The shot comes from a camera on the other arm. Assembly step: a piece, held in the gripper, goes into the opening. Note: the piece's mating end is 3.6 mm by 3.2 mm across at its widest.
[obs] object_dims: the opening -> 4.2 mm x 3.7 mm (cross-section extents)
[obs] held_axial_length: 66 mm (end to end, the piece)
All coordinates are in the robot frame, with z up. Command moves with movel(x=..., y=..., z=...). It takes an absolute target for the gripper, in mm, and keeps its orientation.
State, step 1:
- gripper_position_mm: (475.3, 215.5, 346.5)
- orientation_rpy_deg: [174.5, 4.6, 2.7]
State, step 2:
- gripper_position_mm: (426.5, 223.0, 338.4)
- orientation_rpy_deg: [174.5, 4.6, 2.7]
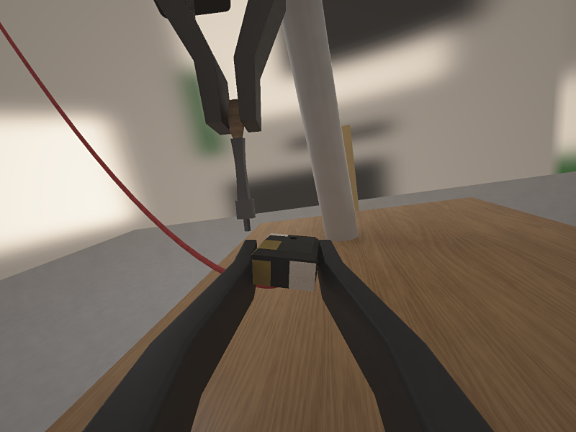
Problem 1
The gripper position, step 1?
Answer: (475.3, 215.5, 346.5)
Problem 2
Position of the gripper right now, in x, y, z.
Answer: (426.5, 223.0, 338.4)
